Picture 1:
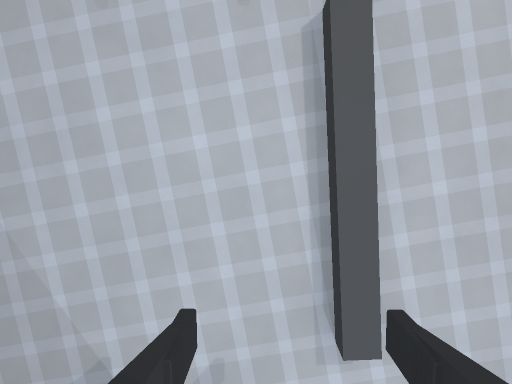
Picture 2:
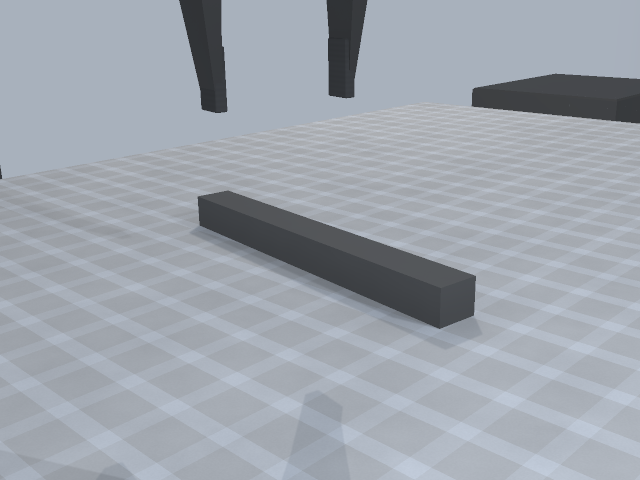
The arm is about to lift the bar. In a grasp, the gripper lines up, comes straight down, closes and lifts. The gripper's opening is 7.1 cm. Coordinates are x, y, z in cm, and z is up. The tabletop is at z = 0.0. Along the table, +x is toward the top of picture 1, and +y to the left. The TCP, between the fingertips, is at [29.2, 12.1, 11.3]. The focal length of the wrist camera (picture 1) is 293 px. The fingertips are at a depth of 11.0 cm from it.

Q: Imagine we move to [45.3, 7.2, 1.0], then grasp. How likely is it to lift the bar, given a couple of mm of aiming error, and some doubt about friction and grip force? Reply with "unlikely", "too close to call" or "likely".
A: likely
